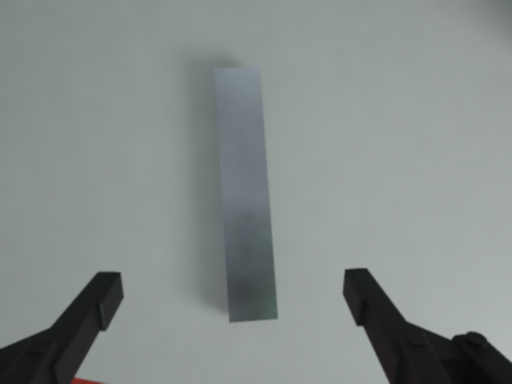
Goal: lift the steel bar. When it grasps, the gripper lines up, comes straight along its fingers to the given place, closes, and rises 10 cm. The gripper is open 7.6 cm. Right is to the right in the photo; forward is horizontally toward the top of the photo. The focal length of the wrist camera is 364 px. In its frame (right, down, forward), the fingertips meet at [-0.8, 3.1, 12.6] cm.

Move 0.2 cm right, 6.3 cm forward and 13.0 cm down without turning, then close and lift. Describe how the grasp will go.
It's held firmly, and lifts cleanly.

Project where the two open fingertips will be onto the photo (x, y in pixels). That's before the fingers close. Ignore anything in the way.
[190, 169] and [296, 168]

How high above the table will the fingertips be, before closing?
1.5 cm

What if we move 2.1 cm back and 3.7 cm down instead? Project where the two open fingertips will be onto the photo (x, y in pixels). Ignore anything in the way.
[149, 322] and [322, 319]

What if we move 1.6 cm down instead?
[137, 278] and [332, 275]

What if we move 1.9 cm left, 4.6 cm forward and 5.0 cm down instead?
[122, 174] and [276, 173]
